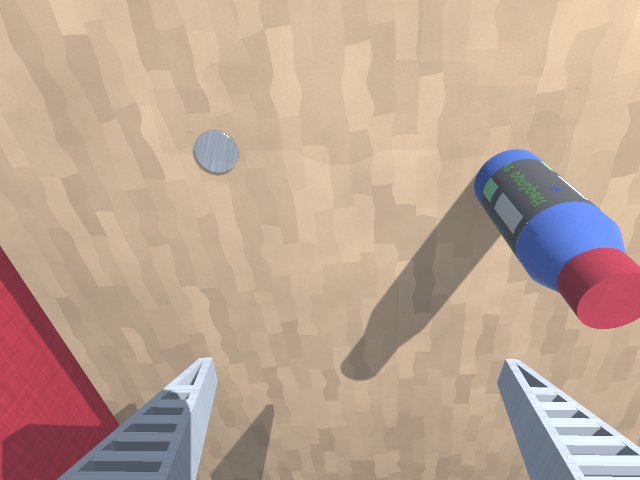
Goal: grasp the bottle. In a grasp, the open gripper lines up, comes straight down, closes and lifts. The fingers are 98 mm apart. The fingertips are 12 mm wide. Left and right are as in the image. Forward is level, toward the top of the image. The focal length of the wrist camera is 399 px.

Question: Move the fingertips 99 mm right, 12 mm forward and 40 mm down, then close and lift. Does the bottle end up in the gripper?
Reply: Yes.
